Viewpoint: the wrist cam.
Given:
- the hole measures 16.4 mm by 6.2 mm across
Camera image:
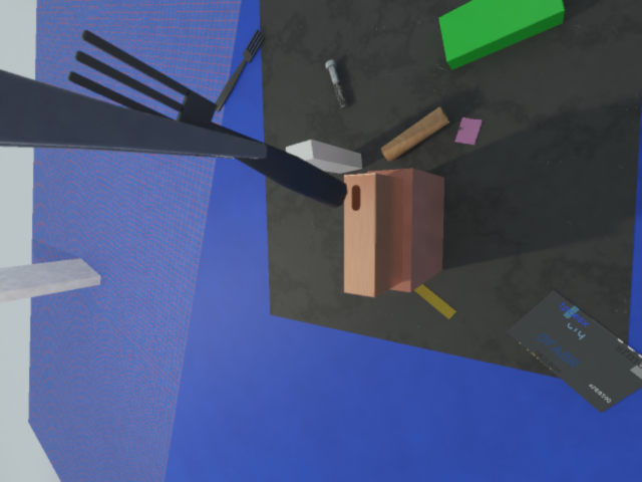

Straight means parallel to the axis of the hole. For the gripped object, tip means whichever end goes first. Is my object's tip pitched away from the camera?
No.
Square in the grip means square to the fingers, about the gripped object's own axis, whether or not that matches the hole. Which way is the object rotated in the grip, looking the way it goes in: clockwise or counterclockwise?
clockwise
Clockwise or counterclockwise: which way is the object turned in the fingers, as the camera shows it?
clockwise
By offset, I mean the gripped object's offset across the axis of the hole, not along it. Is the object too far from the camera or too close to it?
Too close to the camera, by 5 mm.
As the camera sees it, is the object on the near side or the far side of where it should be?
the near side
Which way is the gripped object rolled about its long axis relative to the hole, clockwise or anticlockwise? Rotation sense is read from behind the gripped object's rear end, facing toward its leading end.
clockwise
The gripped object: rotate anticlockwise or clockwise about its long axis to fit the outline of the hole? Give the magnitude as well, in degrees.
anticlockwise, 18°
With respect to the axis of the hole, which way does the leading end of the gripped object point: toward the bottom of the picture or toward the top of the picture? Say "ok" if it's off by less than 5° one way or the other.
down
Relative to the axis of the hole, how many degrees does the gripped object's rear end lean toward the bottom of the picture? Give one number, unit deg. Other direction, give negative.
-14
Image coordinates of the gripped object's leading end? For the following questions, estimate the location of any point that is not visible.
(343, 197)
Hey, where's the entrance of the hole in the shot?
(355, 197)
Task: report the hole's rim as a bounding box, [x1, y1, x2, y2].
[351, 184, 360, 210]
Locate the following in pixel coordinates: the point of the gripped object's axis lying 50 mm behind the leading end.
(279, 166)
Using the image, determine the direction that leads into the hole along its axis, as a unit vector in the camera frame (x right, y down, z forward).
[0.55, -0.08, 0.83]
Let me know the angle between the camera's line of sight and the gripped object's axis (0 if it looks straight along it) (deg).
38°
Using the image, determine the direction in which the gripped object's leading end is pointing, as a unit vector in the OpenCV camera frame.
[0.60, 0.18, 0.78]
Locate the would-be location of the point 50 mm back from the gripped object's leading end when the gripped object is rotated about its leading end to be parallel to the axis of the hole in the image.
(284, 195)
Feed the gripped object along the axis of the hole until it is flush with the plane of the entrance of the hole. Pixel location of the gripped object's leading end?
(363, 198)
